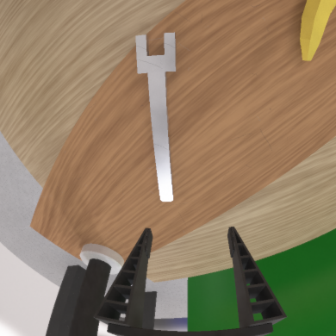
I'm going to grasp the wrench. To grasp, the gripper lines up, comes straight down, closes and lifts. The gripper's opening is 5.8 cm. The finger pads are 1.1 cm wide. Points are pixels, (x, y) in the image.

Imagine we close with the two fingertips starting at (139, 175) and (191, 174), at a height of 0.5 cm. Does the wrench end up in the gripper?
Yes
